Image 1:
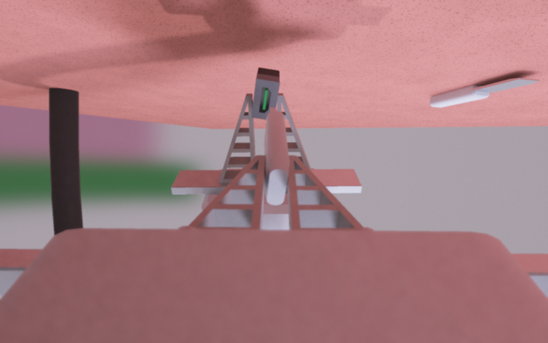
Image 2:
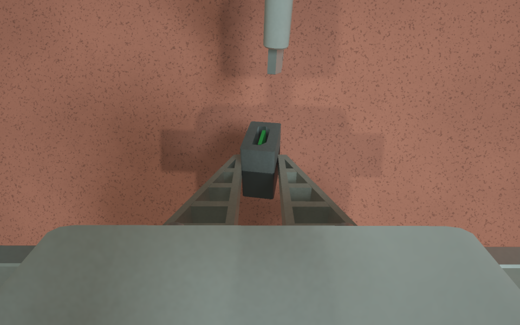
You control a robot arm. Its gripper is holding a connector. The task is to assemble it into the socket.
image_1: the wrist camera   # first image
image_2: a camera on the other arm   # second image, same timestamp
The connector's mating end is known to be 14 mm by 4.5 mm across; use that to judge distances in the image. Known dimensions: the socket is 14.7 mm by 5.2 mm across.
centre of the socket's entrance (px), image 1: [265, 100]
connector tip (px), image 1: [273, 120]
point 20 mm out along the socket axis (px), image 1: [263, 114]
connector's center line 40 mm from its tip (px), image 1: [276, 171]
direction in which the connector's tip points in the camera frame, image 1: [-0.03, -0.61, 0.79]
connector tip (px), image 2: [275, 66]
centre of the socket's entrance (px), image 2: [261, 135]
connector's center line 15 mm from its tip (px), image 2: [278, 19]
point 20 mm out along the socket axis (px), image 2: [261, 87]
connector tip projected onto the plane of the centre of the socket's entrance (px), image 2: [274, 135]
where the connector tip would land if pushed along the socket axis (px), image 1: [273, 100]
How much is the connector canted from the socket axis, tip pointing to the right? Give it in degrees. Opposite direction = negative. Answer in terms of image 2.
-2
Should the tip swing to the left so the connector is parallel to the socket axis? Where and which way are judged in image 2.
no
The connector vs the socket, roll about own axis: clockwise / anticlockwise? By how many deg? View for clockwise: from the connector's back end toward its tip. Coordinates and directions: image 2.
anticlockwise, 3°
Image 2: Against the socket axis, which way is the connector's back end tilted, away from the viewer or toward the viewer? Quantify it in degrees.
toward, 4°
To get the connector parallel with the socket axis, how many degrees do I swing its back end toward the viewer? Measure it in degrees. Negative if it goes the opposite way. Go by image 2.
-4
